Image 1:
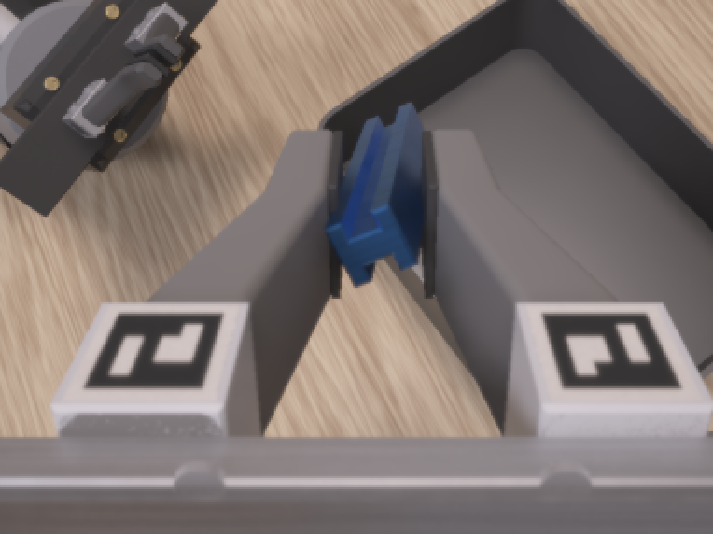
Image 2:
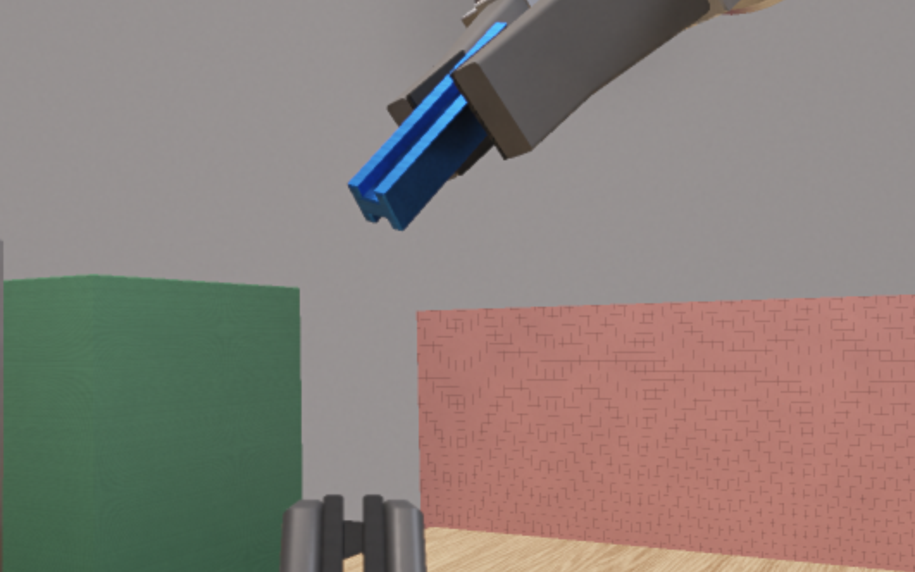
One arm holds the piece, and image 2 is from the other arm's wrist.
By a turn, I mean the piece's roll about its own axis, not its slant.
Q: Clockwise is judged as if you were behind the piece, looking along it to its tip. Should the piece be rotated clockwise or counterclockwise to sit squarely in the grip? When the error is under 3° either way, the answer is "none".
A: clockwise
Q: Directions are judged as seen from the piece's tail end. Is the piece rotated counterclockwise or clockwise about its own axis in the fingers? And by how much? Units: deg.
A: counterclockwise, 25°
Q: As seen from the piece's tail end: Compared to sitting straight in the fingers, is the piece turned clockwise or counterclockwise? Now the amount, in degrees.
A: counterclockwise, 25°
